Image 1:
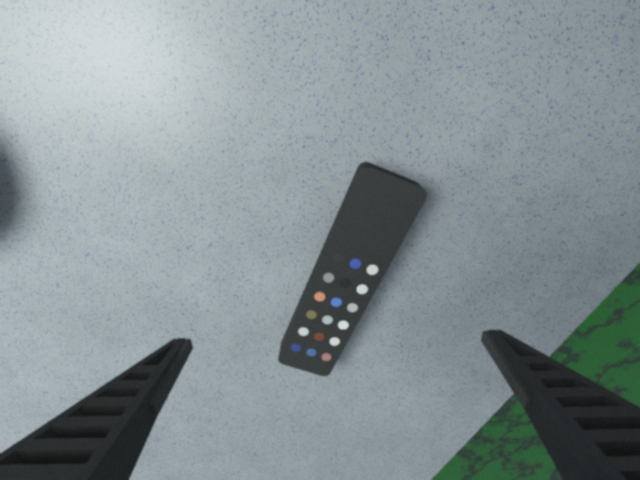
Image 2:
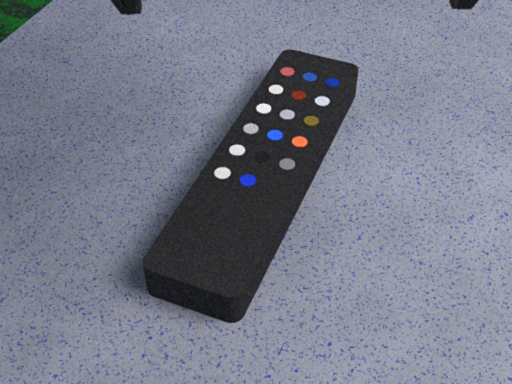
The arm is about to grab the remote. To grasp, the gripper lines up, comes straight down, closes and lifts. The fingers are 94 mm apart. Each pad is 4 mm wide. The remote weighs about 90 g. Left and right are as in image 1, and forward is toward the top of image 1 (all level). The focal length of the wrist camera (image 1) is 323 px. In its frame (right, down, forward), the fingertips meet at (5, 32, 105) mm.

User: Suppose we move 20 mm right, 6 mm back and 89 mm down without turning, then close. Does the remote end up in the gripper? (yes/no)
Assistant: no

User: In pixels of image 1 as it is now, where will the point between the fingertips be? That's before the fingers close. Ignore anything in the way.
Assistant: (365, 241)

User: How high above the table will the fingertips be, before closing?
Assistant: 28 mm

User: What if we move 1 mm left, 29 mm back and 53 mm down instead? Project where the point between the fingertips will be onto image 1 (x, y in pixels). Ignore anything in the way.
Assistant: (329, 312)

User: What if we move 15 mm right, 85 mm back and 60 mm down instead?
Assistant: (353, 380)

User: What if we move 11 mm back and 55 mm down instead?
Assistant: (331, 279)

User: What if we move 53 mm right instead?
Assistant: (499, 340)
